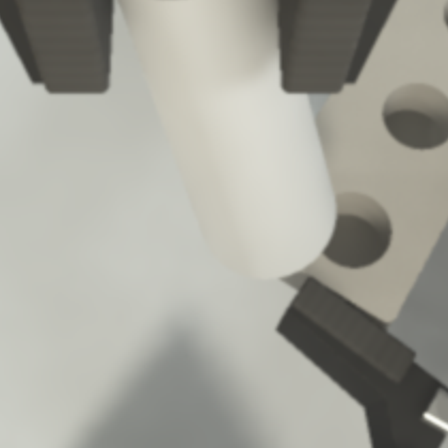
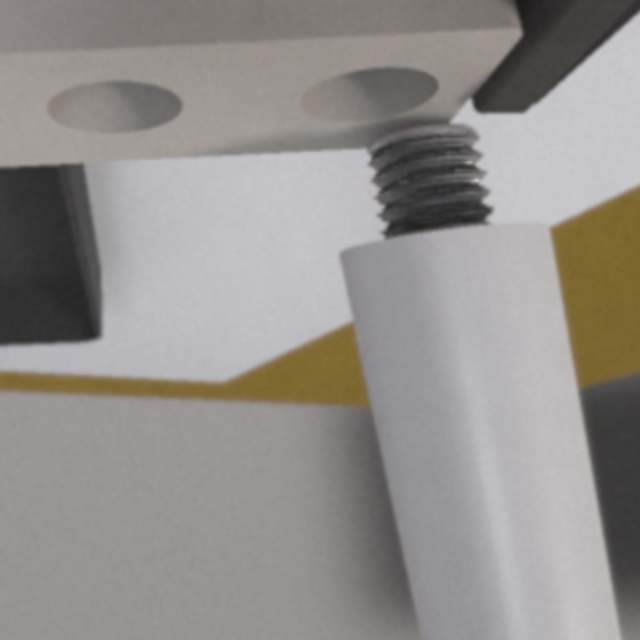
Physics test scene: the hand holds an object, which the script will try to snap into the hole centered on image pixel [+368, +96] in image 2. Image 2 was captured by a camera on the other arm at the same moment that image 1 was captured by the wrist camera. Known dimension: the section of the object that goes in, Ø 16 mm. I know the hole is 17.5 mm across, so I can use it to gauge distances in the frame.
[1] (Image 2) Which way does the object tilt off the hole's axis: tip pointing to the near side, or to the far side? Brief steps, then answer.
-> If it were straight, the object would be seen about 71° from end-on
It's seen about 78° from end-on
Its tail end leans 78 - 71 = 7° to the far side, so its tip points to the near side
=> Near side
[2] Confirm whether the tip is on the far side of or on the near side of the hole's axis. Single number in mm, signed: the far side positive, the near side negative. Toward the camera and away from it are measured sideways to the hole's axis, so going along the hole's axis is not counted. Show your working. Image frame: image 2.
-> Image 2: tip at (420, 137), hole at (368, 96)
Image 1: tip at (274, 234), hole at (352, 229)
Let g be the gap along the axis, d the offset away from image 2's camera, and s the offset to the right in image 2
s ≈ 5.8 mm
In image 2 it looks 7.0 mm out along the axis: 0.93 g + 0.38 d - 0.01 s = 7.0
In image 1 it looks -15.8 mm across the axis (right is positive): -1.0 d + 0.07 s = -15.8
Solving: g = 1.0 mm, d = 16.2 mm
=> +16.2
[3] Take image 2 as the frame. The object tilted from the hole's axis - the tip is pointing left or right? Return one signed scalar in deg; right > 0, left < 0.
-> -1
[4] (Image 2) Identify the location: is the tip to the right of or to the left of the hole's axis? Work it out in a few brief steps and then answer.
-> Tip at (420, 137), hole at (368, 96)
Gap along the axis ≈ 1.0 mm
Pushed straight in, it lands at (418, 131)
Its miss has a component of 44.4 px right
Scale that way ≈ 7.61 px/mm
Offset = 44.4 / 7.61 = 5.8 mm
=> Right
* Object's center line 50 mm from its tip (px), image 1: (244, 139)
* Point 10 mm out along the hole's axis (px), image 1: (357, 214)
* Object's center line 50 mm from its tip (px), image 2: (494, 516)
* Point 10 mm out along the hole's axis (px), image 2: (379, 170)
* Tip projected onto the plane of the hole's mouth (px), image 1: (274, 235)
